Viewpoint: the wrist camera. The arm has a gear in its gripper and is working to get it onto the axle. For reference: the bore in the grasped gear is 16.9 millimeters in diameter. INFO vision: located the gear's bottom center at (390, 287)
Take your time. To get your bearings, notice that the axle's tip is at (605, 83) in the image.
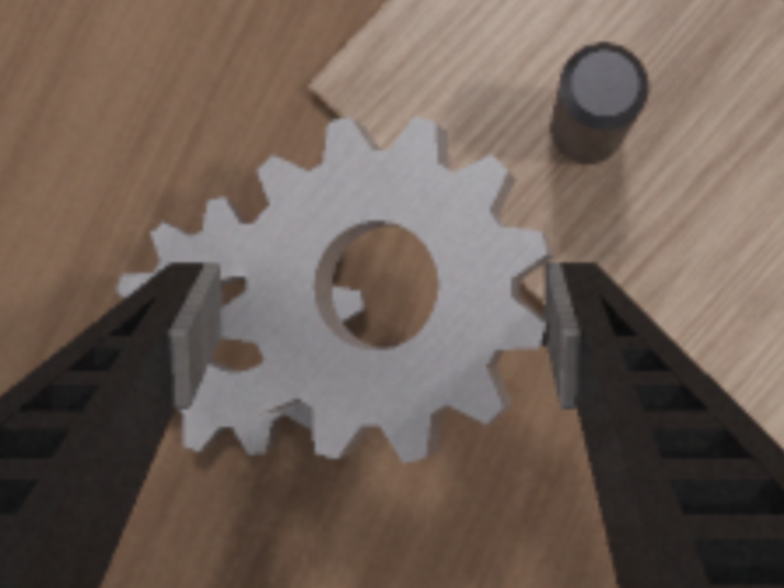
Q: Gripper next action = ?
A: Swing the gear's tail end 8° right, pivoting on its bottom. Move the gear 31.0 mm right and 30.4 mm up in the image. Then push it straight on.
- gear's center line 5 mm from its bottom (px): (381, 285)
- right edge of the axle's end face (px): (638, 83)
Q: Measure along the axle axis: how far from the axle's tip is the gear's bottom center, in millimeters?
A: Hard to tell from nearly end-on: probably 1 to 20 mm. A look from the side would settle it.
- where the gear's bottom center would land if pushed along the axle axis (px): (397, 289)
